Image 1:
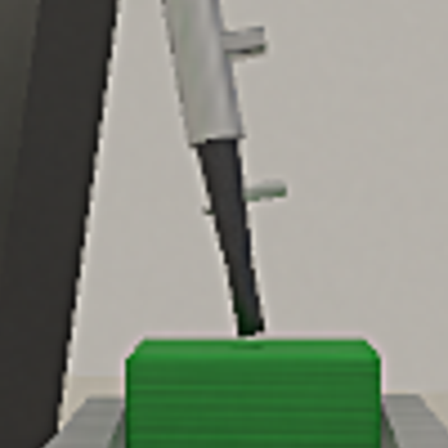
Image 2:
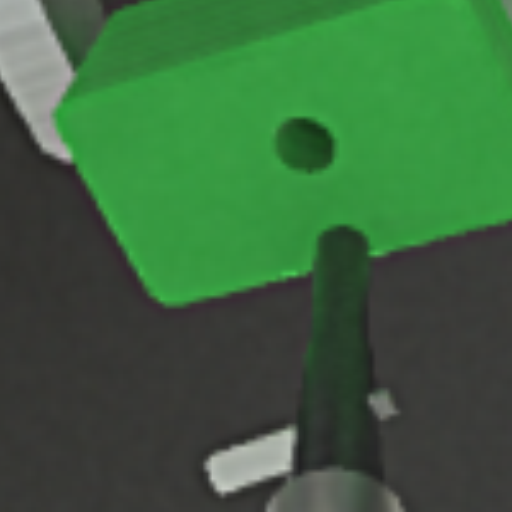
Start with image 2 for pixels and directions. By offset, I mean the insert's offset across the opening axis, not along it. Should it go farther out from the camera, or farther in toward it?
Farther in toward the camera, 7.6 mm.
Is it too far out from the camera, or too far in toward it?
Too far out from the camera, 7.6 mm.
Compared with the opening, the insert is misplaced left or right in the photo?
Right
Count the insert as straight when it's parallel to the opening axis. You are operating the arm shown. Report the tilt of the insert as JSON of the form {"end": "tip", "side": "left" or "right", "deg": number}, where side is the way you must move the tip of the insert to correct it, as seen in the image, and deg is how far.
{"end": "tip", "side": "right", "deg": 11}
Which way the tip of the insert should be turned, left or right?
It should be turned to the right.
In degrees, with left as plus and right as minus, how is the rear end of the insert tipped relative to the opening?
-11°
